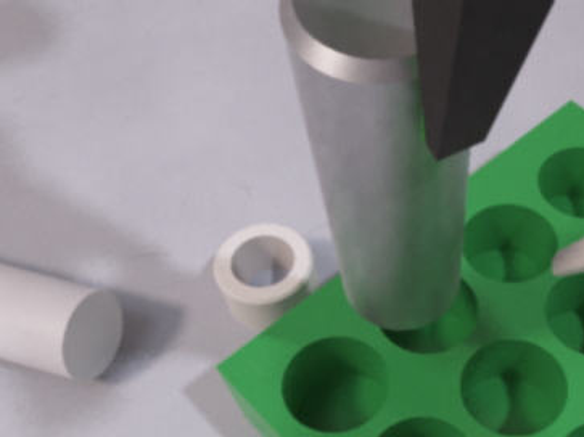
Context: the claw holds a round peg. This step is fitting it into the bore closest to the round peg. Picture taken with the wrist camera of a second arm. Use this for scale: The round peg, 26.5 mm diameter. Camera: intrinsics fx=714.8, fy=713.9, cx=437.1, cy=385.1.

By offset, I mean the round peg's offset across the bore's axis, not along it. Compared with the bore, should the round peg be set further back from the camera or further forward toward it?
Further back
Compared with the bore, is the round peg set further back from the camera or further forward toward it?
Further forward
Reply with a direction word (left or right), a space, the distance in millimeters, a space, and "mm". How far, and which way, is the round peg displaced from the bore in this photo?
left 6 mm
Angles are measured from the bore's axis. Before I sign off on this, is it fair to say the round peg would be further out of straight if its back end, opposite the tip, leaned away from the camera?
No
